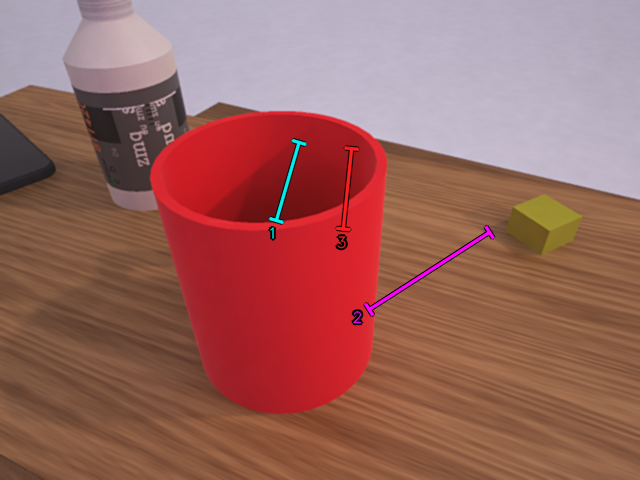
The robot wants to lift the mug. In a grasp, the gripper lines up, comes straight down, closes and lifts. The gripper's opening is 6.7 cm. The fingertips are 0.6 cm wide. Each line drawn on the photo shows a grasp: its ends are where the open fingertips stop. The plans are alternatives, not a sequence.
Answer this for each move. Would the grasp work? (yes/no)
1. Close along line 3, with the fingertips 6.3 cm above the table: yes
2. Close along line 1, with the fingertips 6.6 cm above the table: yes
